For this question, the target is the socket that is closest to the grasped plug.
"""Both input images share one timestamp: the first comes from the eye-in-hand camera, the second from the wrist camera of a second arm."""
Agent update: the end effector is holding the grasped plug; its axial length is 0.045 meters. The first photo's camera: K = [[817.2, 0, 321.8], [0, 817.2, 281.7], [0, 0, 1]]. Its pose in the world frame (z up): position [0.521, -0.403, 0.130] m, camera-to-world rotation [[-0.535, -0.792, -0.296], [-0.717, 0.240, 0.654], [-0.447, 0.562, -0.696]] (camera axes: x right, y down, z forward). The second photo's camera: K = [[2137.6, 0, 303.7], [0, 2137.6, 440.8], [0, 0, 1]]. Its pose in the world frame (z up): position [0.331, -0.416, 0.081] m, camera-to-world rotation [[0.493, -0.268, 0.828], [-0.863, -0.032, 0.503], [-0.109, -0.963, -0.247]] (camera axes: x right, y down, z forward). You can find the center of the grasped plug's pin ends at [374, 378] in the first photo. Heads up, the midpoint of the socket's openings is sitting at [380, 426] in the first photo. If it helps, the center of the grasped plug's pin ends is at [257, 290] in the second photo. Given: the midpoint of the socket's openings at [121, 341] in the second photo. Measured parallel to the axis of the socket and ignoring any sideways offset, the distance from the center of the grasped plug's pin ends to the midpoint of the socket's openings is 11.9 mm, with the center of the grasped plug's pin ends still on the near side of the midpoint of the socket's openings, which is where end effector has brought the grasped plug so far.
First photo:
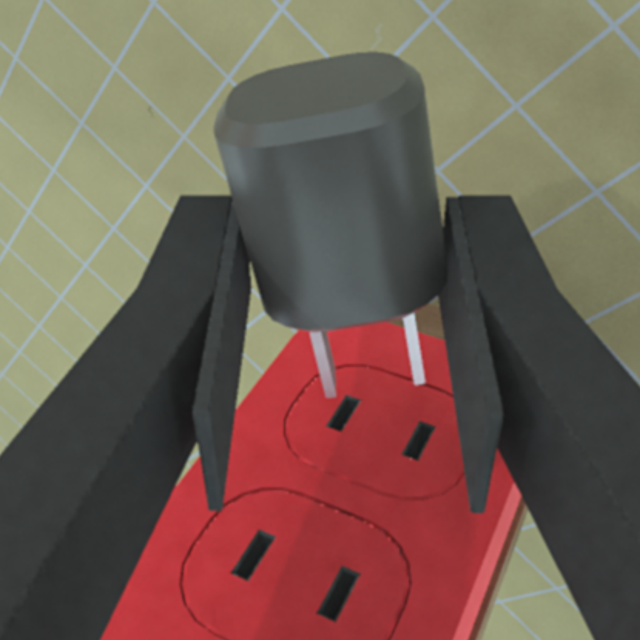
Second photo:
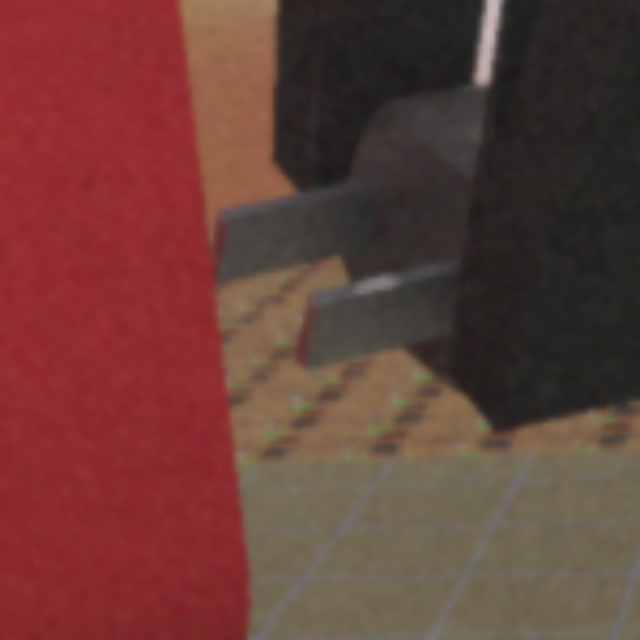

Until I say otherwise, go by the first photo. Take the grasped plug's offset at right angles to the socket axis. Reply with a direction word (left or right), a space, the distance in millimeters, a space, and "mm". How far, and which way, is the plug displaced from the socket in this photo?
left 1.3 mm
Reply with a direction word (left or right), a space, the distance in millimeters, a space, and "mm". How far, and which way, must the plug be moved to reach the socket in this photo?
right 1.3 mm
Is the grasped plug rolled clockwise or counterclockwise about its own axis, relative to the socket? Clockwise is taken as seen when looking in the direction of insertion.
Counterclockwise
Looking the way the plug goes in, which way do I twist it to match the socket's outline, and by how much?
Clockwise, 28°
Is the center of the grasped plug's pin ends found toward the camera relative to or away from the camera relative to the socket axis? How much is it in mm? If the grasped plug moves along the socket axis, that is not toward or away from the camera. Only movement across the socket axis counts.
1.4 mm toward
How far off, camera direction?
1.4 mm too close to the camera.
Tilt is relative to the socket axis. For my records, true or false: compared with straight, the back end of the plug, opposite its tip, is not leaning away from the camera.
False
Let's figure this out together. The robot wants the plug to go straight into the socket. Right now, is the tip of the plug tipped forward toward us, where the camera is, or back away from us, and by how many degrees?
Forward toward us, 4 degrees.
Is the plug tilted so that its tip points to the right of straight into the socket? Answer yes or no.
yes
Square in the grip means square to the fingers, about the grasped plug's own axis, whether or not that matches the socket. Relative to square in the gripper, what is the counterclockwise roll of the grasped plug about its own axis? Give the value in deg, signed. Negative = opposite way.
1
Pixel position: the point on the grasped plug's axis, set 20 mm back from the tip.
[351, 263]
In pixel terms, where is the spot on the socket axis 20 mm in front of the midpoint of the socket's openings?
[385, 330]
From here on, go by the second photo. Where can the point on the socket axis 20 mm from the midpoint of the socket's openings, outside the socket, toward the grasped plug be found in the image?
[356, 295]
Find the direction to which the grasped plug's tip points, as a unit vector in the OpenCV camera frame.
[-0.81, 0.23, -0.54]
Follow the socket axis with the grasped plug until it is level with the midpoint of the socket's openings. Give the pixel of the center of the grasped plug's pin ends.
[115, 317]
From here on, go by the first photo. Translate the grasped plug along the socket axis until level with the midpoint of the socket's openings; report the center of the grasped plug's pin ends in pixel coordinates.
[372, 432]
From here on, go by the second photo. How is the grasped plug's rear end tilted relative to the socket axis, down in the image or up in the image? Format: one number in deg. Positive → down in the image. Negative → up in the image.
-2
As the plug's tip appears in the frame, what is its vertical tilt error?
Tip tilted down
